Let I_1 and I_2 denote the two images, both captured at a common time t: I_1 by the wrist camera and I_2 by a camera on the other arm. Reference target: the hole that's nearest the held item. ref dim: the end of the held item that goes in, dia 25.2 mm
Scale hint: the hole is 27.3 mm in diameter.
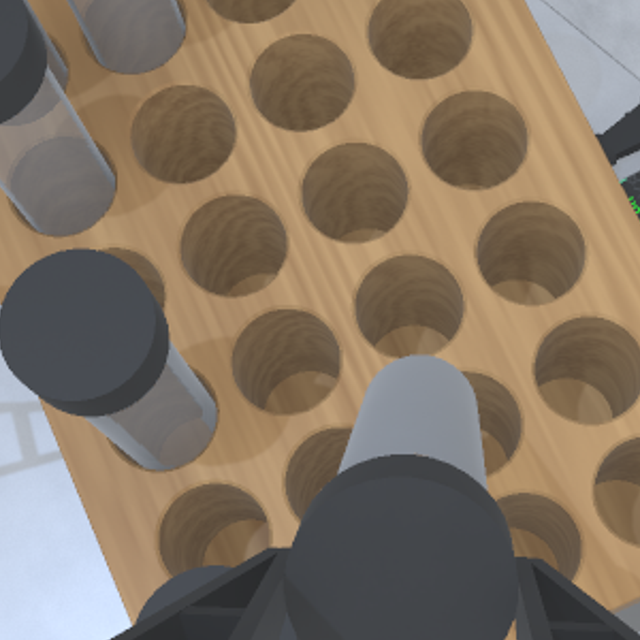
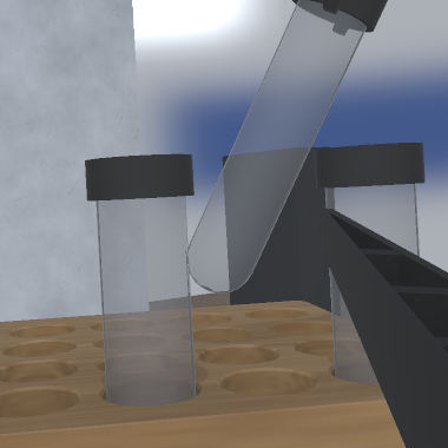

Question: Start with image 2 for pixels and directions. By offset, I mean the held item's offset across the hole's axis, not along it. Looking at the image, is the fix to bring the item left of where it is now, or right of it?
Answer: The fix is to bring it right.
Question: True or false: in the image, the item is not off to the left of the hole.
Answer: False
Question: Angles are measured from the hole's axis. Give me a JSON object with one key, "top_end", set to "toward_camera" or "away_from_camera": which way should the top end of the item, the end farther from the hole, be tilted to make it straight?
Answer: {"top_end": "away_from_camera"}
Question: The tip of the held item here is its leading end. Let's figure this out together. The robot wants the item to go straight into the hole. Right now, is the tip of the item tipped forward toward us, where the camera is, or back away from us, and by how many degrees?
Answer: Back away from us, 7 degrees.
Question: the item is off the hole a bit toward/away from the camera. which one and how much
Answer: toward, 10.3 mm
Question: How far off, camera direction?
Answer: 10.3 mm too close to the camera.
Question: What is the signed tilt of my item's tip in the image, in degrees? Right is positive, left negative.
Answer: -27°
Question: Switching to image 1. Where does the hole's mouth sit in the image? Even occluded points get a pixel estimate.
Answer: (466, 424)
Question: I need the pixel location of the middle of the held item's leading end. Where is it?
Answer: (421, 401)
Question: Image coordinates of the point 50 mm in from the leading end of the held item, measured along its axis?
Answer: (415, 456)
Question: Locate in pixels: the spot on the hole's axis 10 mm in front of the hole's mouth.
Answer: (467, 413)
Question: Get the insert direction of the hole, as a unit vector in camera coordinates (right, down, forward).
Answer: [0.03, 0.16, 0.99]
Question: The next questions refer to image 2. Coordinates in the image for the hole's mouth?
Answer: (216, 334)
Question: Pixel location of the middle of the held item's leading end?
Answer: (206, 288)
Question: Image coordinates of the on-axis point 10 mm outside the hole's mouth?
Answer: (215, 307)
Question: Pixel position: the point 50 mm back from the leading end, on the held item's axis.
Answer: (263, 164)
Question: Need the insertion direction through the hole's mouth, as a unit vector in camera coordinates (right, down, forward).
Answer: [0.05, 1.00, 0.00]
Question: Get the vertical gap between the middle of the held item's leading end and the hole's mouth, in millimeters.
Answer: 19.1 mm
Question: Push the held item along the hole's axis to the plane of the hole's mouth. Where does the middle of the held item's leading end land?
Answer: (209, 340)
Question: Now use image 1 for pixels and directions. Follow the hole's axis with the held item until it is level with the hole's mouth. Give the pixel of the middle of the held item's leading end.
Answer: (422, 422)
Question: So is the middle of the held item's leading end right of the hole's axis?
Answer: no
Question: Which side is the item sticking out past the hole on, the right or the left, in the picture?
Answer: left
